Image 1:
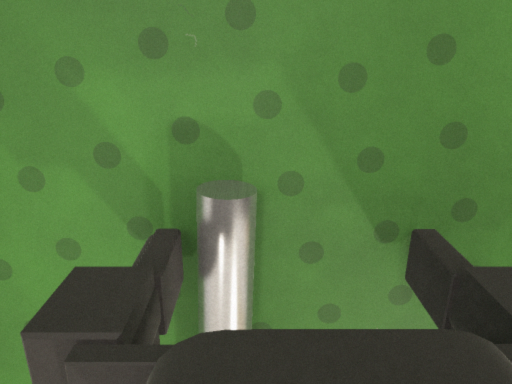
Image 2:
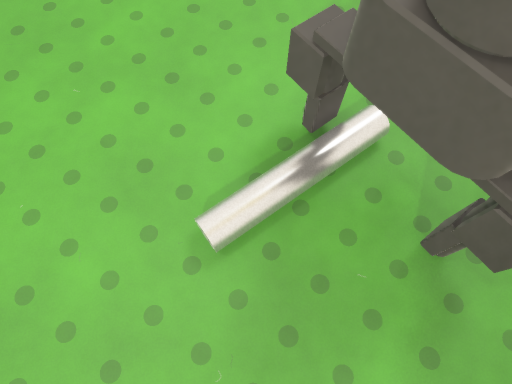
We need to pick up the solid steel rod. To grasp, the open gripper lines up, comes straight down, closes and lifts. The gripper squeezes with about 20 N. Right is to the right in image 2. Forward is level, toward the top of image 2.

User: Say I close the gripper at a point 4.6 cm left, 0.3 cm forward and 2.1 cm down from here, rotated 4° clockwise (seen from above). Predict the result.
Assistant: A finger hits the table on the way in.
